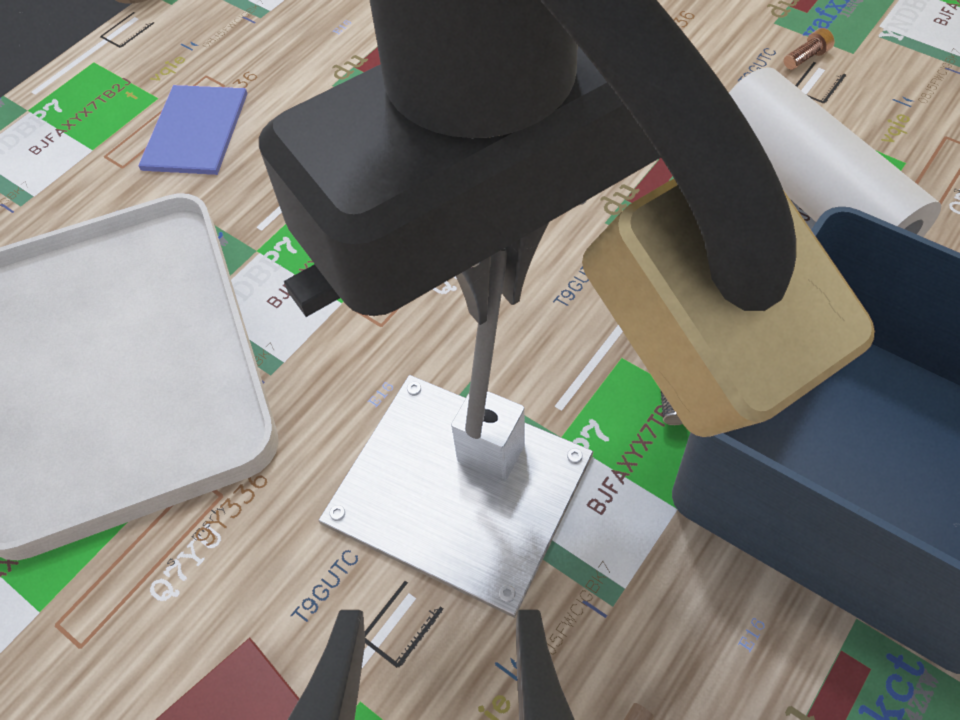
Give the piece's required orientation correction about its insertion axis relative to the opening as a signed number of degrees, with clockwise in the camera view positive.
-29°

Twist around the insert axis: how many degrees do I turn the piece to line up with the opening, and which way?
29°, counterclockwise

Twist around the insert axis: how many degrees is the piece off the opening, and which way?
29°, clockwise

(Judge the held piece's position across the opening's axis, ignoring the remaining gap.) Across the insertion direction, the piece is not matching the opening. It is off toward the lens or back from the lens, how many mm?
Toward the lens, 8.3 mm.

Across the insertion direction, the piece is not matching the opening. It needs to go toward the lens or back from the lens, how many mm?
Back from the lens, 8.3 mm.

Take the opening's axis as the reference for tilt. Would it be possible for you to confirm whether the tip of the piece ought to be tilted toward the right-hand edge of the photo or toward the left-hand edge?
It ought to be tilted toward the right-hand edge.

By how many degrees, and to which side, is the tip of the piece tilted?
10° to the left

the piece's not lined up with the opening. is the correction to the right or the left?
to the right

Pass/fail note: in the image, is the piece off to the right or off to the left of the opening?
Off to the left

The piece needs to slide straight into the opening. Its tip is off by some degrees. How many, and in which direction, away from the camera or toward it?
16 degrees, toward the camera.
